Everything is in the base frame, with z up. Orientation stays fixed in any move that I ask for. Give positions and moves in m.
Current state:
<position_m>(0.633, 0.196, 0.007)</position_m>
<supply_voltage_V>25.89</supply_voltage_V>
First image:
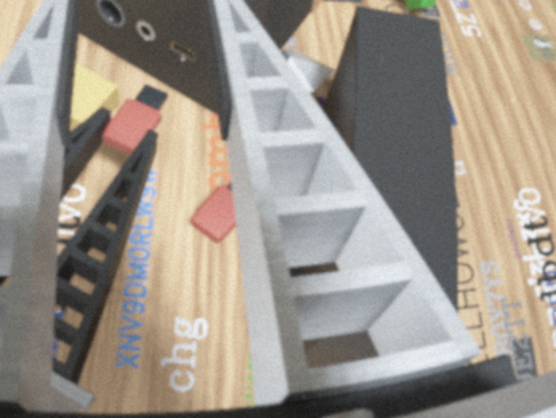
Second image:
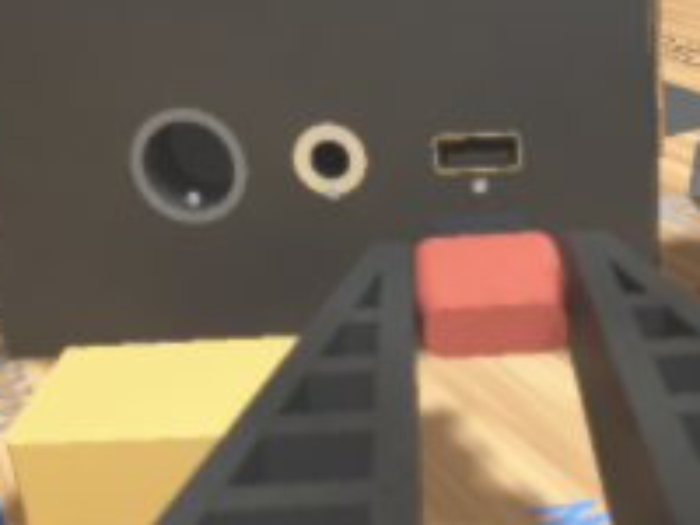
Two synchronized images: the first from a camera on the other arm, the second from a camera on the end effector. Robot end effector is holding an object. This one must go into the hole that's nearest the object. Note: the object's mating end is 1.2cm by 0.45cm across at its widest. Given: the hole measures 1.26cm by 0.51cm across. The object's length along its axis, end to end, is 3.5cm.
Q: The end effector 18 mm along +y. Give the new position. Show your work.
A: Now at (0.633, 0.196, 0.007)
Move by (0.000, 0.018, 0.000)
x: 0.633 + 0.000 = 0.633
y: 0.196 + 0.018 = 0.214
z: 0.007 + 0.000 = 0.007
Final answer: (0.633, 0.214, 0.007)
